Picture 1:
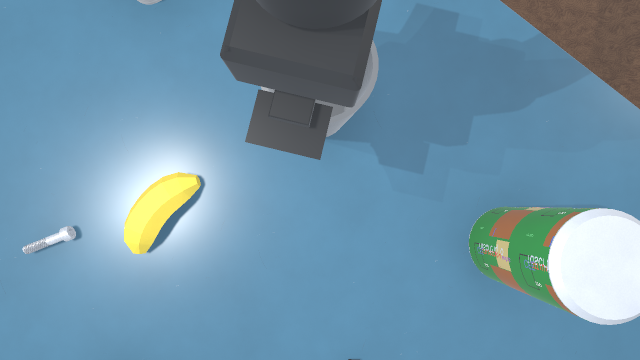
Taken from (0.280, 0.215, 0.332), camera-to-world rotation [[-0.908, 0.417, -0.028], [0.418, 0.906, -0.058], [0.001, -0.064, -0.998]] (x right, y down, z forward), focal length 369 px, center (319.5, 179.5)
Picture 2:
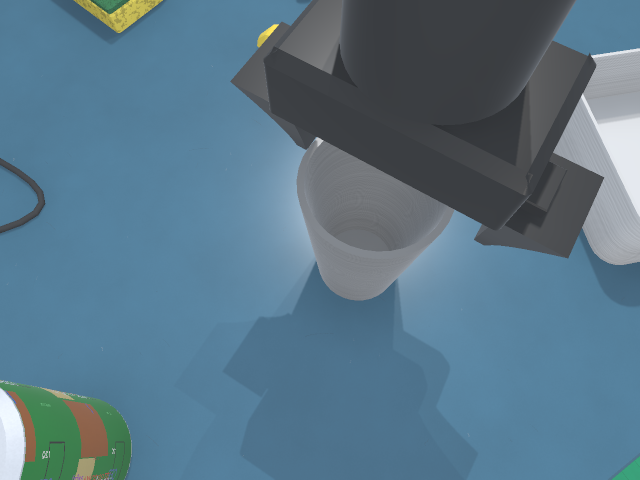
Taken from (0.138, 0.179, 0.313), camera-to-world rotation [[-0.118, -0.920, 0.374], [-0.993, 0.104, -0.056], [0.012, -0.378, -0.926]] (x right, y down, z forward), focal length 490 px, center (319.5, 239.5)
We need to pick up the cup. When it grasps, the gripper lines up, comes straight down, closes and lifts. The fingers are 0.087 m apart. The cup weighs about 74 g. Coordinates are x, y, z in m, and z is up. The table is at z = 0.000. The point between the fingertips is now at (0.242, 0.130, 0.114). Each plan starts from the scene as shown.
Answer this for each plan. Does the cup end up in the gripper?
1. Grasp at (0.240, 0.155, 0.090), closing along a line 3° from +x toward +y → Yes.
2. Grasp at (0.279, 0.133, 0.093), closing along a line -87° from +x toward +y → No.
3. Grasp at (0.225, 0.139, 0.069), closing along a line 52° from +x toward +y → No.
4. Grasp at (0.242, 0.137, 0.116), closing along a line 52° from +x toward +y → No.
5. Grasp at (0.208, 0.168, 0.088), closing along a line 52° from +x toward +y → No.
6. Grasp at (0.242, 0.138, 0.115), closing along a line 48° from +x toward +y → No.
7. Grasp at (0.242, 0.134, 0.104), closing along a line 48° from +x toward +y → Yes.
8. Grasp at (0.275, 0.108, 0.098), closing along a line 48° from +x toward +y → No.
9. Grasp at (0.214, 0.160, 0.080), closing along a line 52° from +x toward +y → No.
